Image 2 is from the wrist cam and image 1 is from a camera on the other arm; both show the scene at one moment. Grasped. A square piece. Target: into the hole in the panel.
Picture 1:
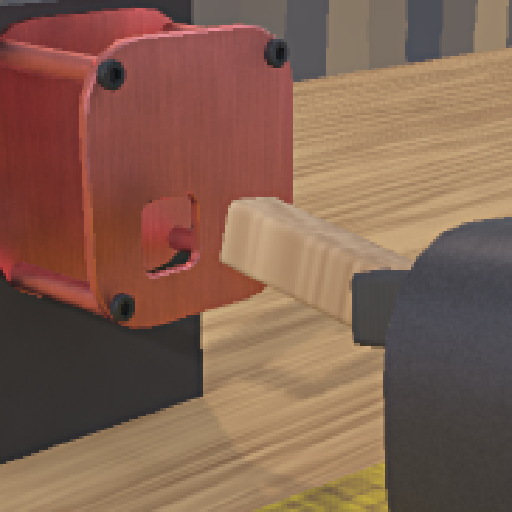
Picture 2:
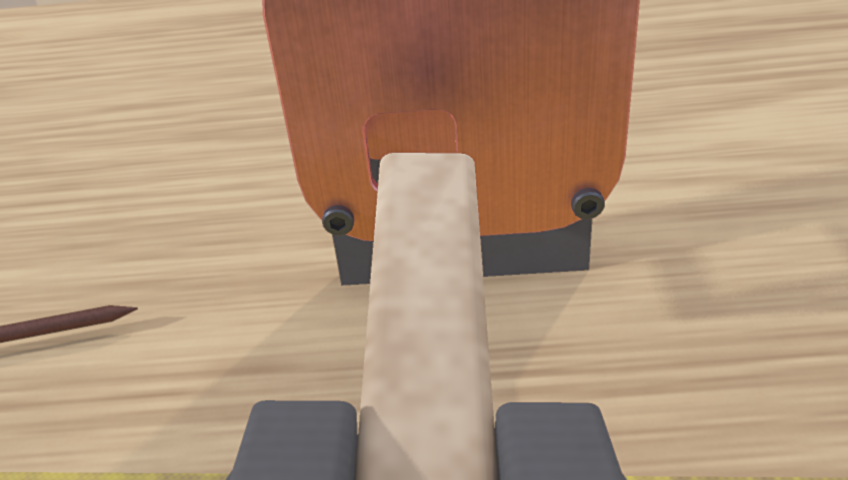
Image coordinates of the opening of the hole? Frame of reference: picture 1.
(171, 235)
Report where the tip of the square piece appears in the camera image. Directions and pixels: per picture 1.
(246, 229)
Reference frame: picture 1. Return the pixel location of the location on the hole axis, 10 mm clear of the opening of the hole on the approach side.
(210, 245)
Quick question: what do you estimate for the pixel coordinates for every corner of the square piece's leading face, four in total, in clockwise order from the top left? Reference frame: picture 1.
(229, 202), (272, 197), (262, 255), (219, 260)
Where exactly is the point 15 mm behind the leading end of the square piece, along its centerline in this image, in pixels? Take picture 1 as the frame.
(307, 258)
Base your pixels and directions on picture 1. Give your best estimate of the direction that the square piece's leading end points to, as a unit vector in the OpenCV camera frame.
[-0.75, -0.43, 0.50]
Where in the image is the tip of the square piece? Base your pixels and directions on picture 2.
(426, 187)
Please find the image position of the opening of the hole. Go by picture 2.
(411, 153)
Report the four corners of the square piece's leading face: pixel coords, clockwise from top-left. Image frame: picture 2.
(384, 153), (470, 154), (466, 218), (386, 217)
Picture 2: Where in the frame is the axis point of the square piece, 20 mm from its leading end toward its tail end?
(426, 304)
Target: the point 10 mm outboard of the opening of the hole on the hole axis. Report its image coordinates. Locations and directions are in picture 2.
(410, 187)
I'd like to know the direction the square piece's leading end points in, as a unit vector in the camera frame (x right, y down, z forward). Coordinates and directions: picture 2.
[0.01, -0.69, 0.73]
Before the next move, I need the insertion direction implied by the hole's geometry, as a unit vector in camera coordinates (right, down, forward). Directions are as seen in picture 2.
[0.01, -0.57, 0.82]
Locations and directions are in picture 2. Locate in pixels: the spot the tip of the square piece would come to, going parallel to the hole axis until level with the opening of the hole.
(426, 129)
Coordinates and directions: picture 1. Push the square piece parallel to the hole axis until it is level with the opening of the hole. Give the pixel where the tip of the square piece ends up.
(181, 212)
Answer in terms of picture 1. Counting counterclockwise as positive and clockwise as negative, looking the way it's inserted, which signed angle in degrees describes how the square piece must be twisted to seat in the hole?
5°
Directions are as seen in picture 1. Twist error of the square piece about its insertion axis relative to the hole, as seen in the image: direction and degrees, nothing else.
clockwise 5°
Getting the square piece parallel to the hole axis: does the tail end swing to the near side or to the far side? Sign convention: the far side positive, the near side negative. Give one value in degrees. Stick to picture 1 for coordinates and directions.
-2
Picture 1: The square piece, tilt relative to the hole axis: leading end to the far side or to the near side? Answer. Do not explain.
near side
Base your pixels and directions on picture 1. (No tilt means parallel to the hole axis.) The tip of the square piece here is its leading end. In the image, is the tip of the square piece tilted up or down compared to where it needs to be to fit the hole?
up
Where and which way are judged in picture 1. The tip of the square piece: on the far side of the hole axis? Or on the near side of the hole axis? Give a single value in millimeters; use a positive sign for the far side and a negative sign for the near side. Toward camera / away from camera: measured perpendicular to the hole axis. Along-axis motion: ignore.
1.0
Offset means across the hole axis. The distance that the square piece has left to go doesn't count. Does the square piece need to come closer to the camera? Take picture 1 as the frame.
Yes.
